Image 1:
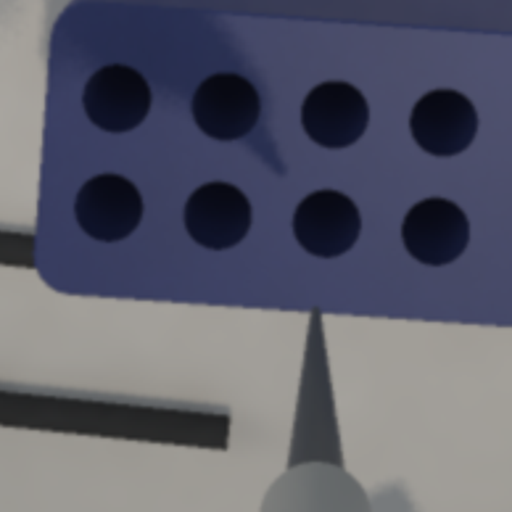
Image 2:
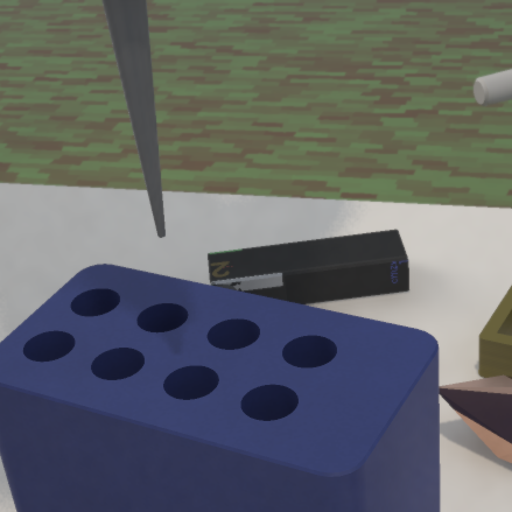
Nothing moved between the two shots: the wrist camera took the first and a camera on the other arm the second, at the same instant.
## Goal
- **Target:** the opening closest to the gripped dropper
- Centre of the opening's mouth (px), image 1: (326,223)
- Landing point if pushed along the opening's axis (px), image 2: (185,378)
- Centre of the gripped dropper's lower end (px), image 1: (315,311)
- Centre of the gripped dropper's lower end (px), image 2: (161,235)
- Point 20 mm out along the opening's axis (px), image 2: (174,281)
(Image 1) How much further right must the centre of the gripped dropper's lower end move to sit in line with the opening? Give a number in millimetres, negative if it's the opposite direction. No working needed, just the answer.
1.4
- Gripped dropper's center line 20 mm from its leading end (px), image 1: (315,401)
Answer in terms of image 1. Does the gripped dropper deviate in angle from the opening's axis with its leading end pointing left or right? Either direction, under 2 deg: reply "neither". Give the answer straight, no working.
neither
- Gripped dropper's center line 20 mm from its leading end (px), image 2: (142,116)
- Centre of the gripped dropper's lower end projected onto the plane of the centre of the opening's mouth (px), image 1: (316,218)
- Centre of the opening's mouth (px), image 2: (191,382)
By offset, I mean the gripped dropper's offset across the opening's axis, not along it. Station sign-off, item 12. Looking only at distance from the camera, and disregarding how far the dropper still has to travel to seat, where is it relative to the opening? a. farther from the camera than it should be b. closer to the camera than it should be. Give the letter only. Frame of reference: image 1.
b
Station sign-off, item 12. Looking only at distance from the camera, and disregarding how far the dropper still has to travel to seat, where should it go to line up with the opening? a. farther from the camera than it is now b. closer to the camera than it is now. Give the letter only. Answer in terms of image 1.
a
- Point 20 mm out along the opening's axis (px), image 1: (327,287)
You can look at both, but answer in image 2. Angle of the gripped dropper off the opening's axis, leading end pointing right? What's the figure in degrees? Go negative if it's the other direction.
0
